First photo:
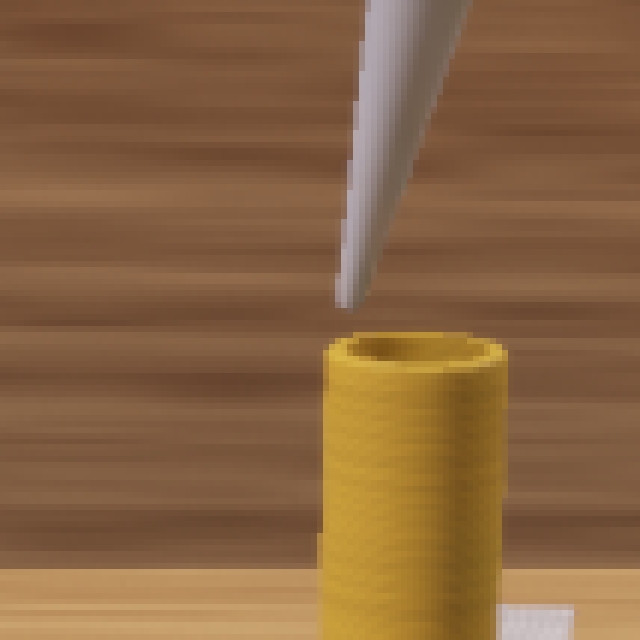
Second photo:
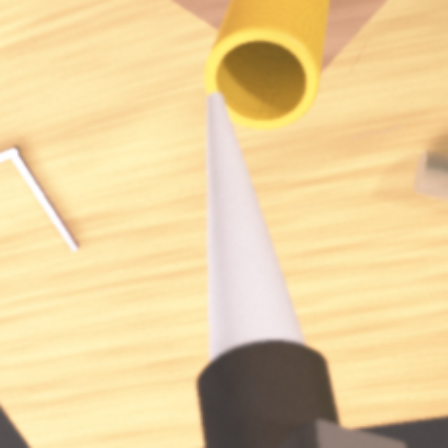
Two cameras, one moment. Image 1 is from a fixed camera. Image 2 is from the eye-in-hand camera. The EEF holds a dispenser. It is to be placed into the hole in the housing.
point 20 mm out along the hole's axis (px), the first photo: (423, 124)
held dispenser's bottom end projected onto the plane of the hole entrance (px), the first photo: (348, 347)
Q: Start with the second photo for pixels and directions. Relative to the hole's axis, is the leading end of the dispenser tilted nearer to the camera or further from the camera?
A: nearer
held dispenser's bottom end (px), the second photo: (214, 98)
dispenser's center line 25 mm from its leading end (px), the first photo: (405, 55)
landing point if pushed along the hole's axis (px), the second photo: (218, 86)
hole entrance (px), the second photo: (261, 81)
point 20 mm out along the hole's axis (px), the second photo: (244, 151)
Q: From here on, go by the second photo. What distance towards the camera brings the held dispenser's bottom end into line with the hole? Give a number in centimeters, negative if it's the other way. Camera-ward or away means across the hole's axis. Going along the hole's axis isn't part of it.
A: 0.25
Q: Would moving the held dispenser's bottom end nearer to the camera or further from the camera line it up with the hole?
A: nearer
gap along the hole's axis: 0.39 cm
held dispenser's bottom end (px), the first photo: (349, 303)
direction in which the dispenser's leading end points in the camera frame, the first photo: [-0.17, 0.73, 0.67]
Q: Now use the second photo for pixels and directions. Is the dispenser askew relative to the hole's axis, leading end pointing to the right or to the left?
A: left
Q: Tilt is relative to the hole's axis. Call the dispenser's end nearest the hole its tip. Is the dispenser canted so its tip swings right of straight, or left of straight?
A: Left
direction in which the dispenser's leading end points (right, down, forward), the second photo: [-0.17, -0.89, 0.42]
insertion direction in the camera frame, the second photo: [0.08, -0.74, 0.66]
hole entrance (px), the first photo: (417, 349)
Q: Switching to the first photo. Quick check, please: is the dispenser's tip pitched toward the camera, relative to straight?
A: No
